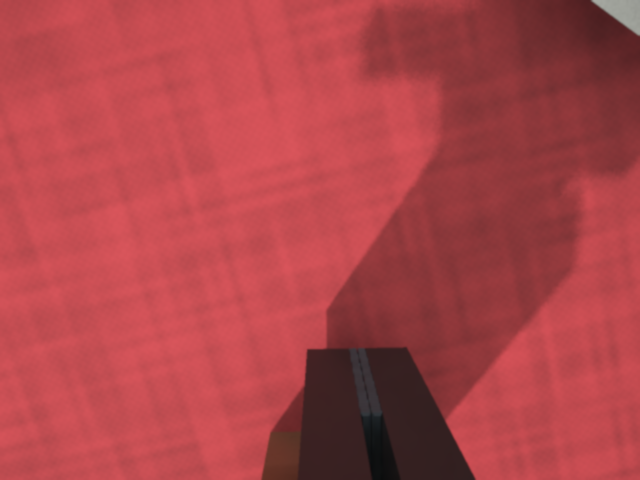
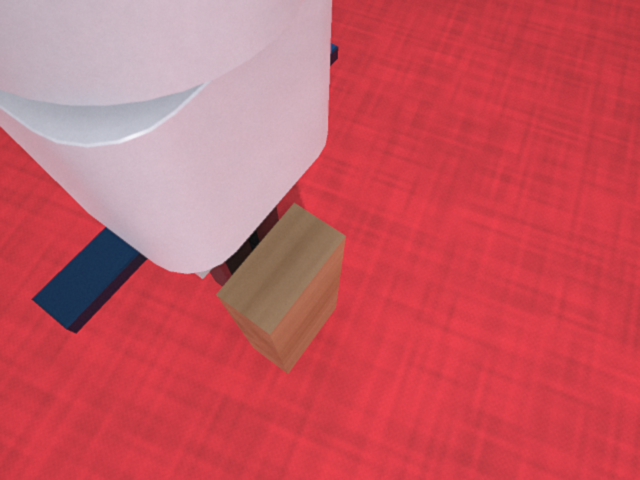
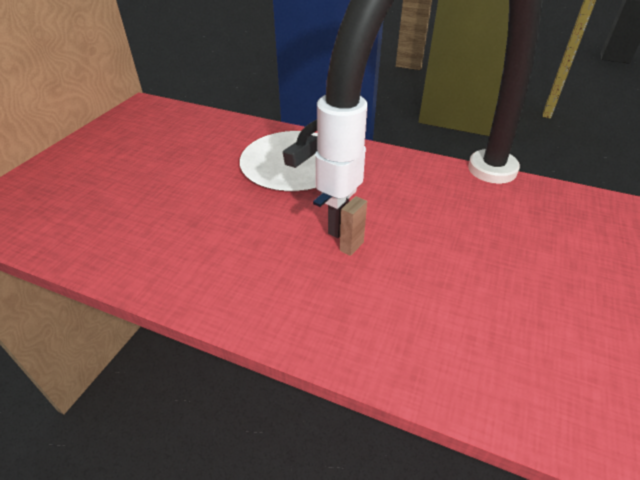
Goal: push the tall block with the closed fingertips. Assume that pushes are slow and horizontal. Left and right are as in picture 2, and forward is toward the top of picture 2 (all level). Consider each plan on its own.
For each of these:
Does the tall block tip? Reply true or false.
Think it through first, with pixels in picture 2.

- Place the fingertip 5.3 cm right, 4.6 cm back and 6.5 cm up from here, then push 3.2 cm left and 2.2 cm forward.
Center of mass: (290, 302)
Path: (387, 340) to (283, 272)
The push is 7.4 cm up, and the edge of the base is 1.0 cm past the center of mass.
Tipping takes table friction over about 0.1, and most tables have more.
Answer: true

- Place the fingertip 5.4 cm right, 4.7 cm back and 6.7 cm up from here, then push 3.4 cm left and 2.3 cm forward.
Center of mass: (290, 302)
Path: (392, 339) to (281, 268)
The push is 7.6 cm up, and the edge of the base is 1.0 cm past the center of mass.
Tipping takes table friction over about 0.1, and most tables have more.
Answer: true
